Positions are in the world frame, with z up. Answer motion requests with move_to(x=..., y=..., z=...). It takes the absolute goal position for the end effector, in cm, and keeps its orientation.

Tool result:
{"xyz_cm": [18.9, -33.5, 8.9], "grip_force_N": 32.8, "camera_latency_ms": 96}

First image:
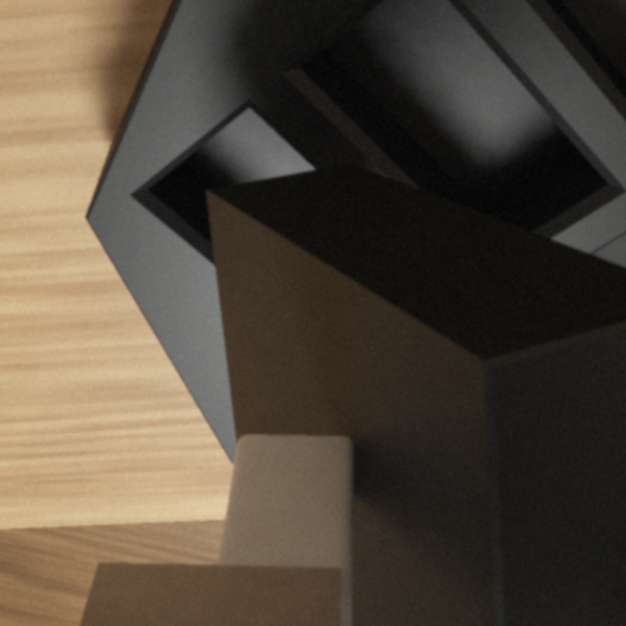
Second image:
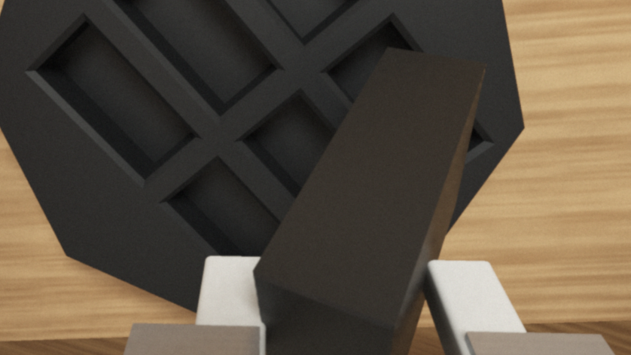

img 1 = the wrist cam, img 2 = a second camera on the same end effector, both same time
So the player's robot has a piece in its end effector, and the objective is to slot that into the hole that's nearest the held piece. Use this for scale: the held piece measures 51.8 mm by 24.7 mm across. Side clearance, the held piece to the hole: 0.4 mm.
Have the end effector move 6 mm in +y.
move_to(x=18.9, y=-32.9, z=8.9)
